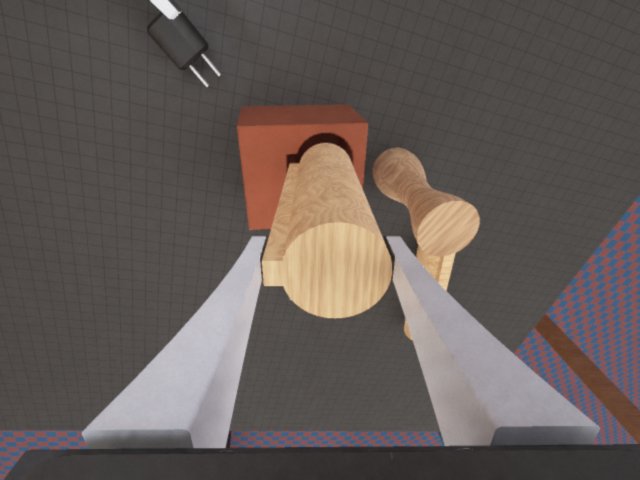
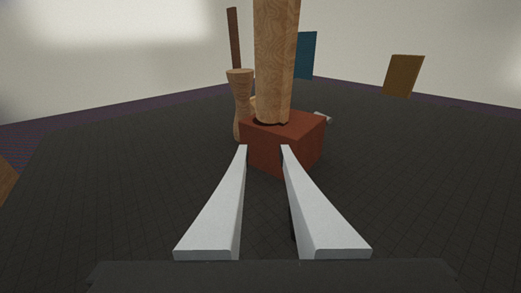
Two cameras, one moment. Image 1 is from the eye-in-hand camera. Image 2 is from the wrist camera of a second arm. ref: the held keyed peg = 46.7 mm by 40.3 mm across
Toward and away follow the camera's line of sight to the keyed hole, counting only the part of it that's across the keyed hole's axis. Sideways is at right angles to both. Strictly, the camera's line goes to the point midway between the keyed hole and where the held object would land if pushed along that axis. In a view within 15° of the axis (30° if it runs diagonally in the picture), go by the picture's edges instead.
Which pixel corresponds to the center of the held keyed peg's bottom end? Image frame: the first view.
(325, 170)
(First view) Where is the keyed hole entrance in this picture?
(324, 162)
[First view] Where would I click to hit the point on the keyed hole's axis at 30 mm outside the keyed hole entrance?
(331, 177)
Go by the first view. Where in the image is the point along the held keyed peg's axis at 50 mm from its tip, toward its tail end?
(327, 190)
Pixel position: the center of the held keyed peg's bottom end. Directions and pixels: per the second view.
(270, 115)
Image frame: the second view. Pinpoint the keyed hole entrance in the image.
(268, 119)
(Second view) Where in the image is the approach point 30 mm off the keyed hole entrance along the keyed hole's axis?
(267, 98)
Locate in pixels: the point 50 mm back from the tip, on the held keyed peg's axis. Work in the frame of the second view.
(271, 80)
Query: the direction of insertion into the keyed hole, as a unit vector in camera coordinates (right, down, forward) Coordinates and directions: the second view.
[0.04, 0.86, 0.52]
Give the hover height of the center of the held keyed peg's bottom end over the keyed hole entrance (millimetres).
4.2 mm
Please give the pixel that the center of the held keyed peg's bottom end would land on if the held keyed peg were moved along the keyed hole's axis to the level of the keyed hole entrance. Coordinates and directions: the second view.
(270, 118)
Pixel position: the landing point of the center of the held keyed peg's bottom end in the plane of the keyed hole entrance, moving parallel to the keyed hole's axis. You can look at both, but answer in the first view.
(324, 168)
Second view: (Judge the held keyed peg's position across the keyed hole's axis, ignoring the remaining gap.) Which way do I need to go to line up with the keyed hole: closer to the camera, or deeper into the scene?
Closer to the camera.
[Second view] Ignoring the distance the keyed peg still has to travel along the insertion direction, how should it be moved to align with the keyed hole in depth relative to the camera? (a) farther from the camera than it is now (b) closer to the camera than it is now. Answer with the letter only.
b
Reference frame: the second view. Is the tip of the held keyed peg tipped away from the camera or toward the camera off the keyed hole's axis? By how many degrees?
Away, 10°
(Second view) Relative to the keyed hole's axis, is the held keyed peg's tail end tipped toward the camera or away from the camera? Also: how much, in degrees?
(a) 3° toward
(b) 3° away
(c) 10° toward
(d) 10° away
c
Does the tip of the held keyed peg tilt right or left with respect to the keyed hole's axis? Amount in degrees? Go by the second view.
Left, 2°
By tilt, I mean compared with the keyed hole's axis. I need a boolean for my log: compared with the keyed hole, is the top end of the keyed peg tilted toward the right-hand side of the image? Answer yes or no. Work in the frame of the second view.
yes
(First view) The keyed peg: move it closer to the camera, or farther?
Closer
